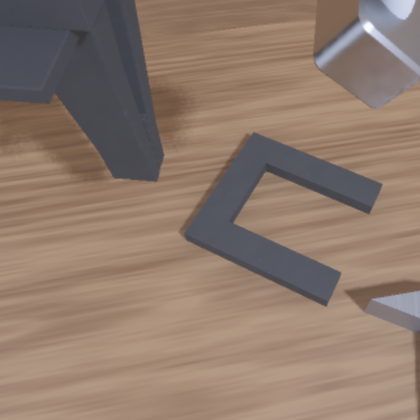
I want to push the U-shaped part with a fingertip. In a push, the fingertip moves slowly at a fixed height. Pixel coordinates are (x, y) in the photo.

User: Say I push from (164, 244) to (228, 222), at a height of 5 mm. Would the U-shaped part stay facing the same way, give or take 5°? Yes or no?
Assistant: Yes
